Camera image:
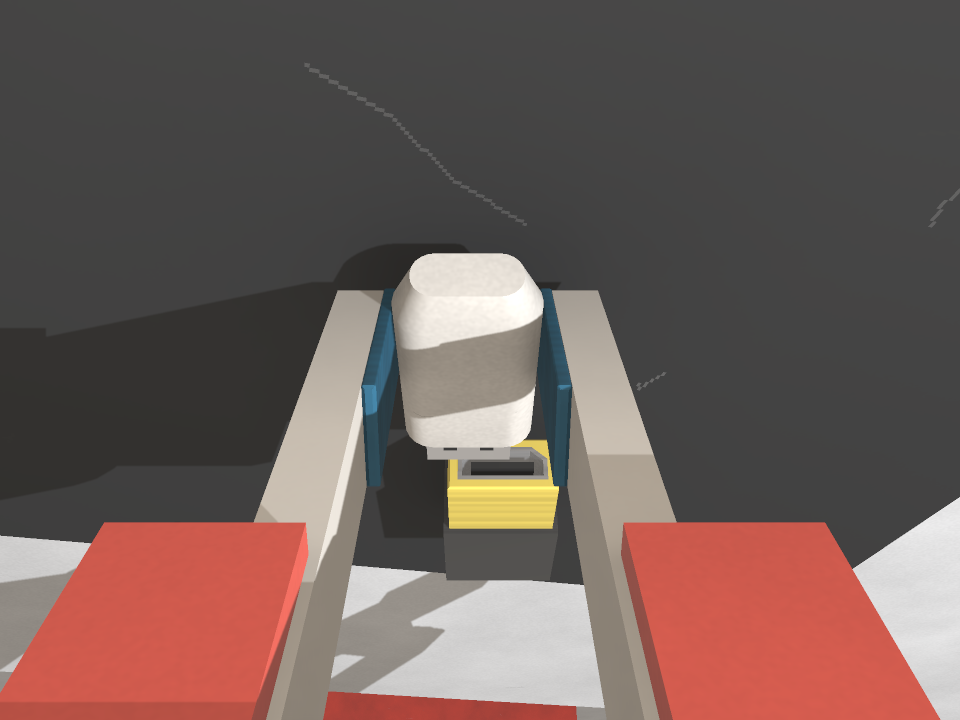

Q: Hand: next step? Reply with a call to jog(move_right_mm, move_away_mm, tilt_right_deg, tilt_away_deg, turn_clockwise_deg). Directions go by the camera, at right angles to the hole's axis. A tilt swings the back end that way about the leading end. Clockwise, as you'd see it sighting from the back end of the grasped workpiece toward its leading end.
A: jog(6.0, 0.1, 0, 0, 0)
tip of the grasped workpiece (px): (468,448)
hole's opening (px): (502,463)
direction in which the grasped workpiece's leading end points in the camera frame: [0.00, 0.57, 0.82]
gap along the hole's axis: 5.2 mm
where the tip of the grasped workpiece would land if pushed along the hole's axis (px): (468,462)
